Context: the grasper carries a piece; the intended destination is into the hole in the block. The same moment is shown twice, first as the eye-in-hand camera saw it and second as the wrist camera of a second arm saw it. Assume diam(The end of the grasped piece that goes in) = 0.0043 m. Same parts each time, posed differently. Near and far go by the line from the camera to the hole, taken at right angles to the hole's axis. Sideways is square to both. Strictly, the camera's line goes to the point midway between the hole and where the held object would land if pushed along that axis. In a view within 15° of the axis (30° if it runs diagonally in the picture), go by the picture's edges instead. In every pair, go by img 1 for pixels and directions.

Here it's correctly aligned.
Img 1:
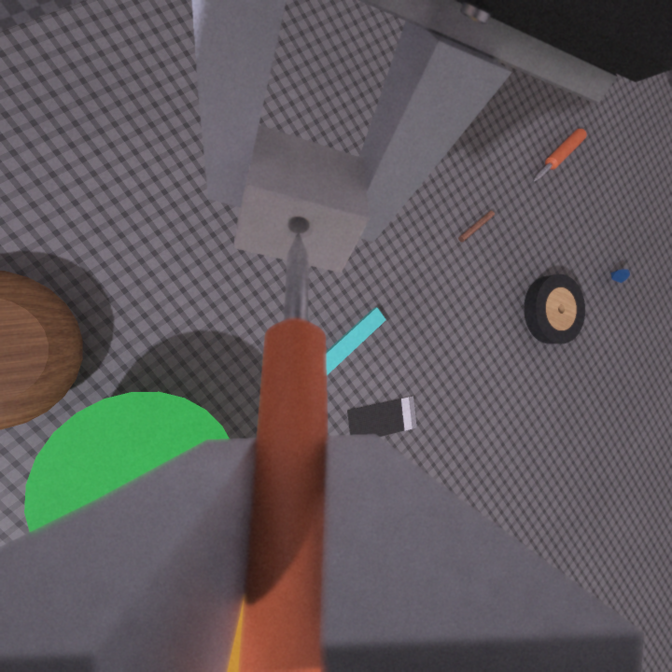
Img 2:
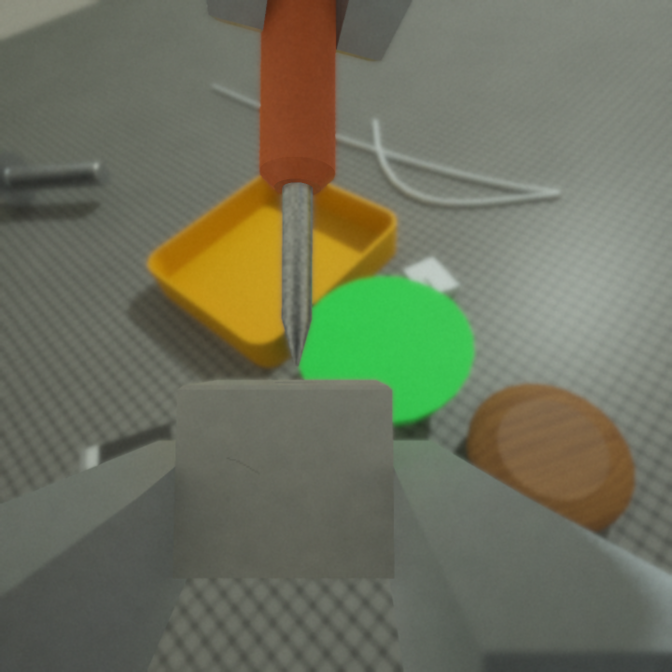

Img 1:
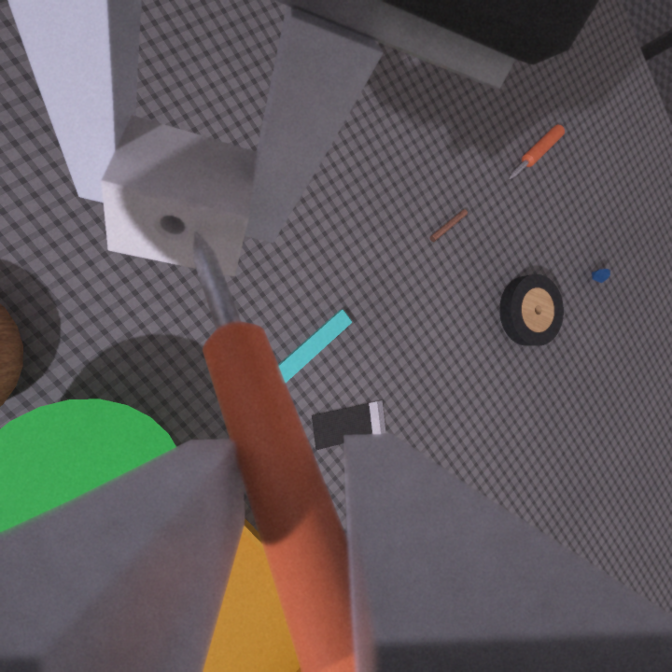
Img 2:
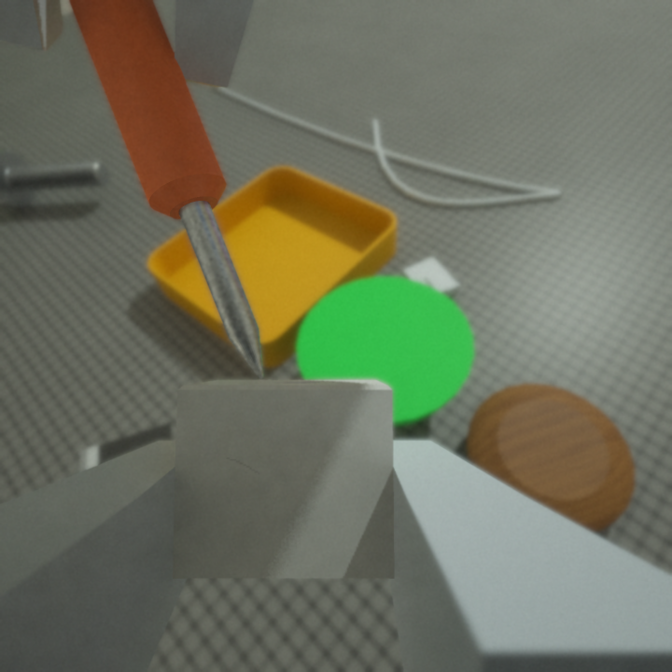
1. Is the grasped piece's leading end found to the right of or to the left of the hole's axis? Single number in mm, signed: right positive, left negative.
4
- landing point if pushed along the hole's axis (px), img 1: (196, 231)

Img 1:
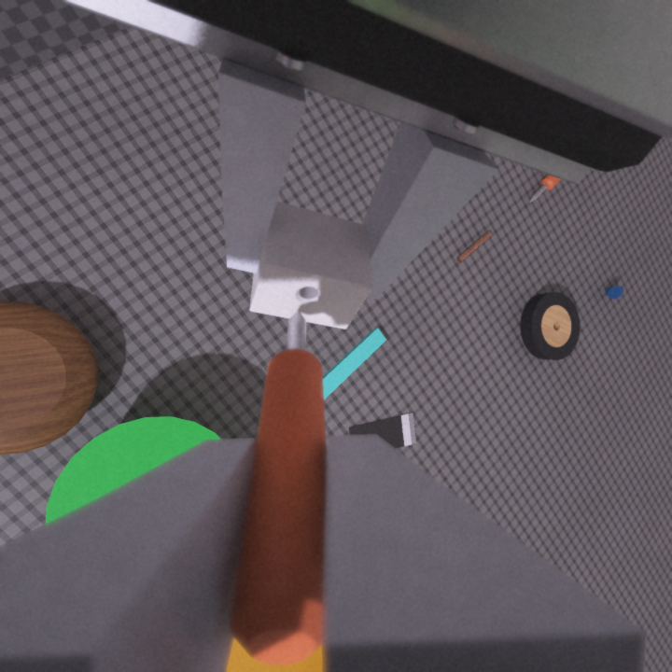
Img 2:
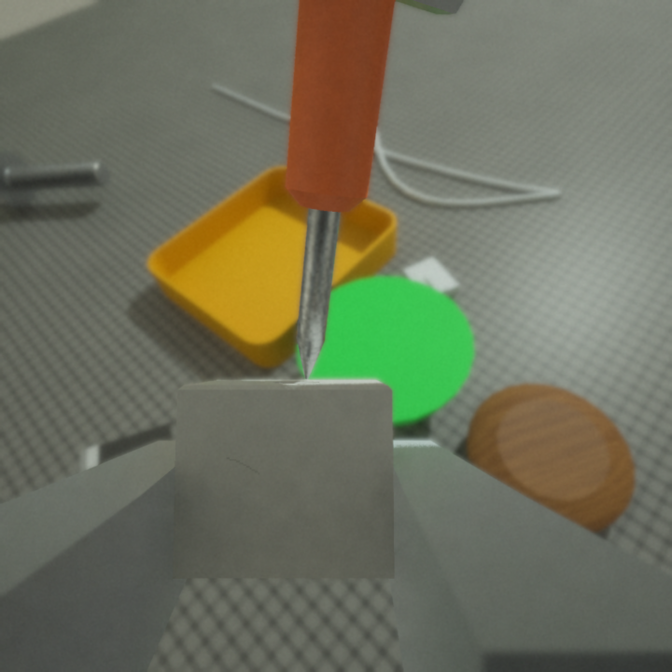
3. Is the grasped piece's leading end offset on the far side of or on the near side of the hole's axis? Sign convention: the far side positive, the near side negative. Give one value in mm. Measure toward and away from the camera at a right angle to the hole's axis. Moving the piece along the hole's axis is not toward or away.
6
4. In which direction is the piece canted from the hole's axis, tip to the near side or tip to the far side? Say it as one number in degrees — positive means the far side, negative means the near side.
26
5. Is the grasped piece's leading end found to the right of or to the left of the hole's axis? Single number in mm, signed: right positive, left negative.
-3
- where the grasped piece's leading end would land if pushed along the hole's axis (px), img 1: (297, 310)

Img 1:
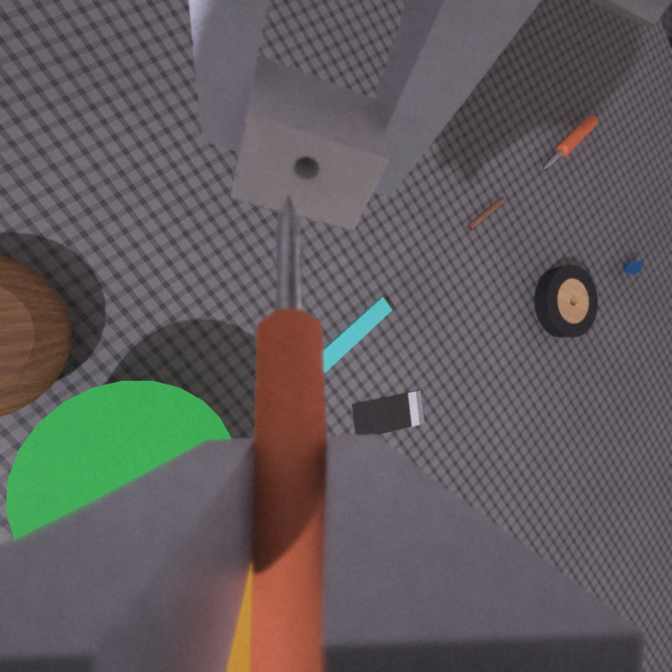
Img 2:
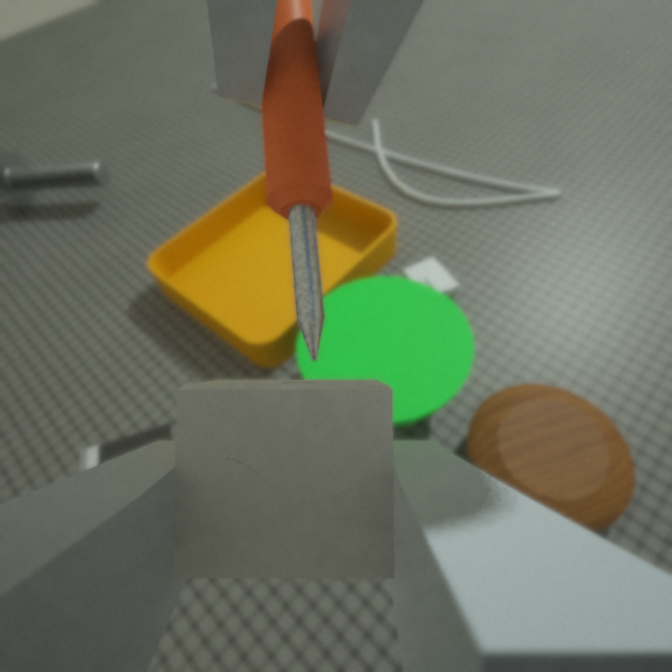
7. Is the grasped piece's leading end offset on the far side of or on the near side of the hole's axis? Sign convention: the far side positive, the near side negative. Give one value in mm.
3
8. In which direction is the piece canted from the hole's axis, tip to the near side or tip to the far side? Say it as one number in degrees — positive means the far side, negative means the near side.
-14
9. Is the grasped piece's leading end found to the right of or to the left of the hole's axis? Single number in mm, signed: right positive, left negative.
-3
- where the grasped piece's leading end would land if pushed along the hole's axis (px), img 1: (288, 186)

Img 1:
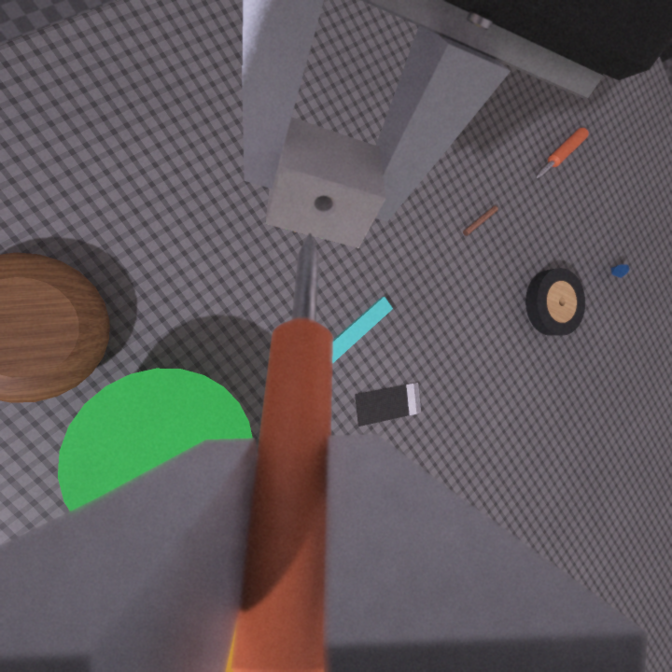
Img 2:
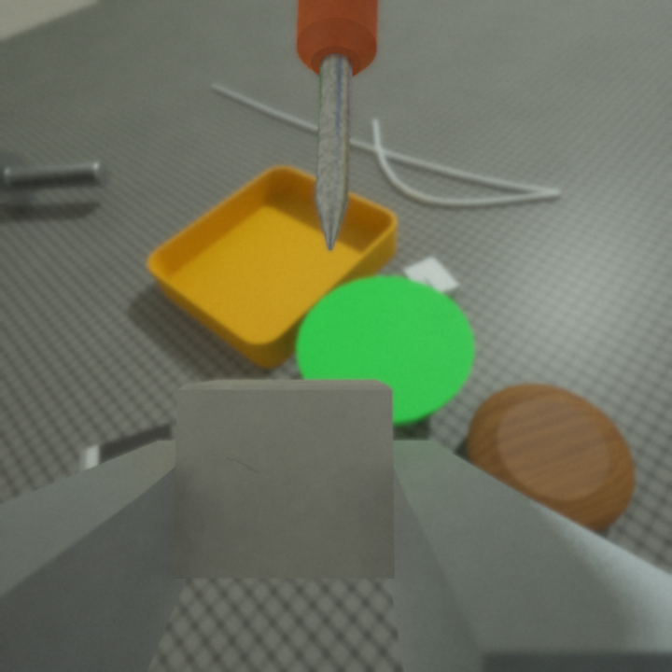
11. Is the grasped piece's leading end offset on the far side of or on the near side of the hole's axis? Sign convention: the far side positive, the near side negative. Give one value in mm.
-6
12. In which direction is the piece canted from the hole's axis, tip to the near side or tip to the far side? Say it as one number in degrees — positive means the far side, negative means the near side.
0
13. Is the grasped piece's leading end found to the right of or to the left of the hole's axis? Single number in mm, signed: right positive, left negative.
-3
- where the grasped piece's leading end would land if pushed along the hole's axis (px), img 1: (311, 185)
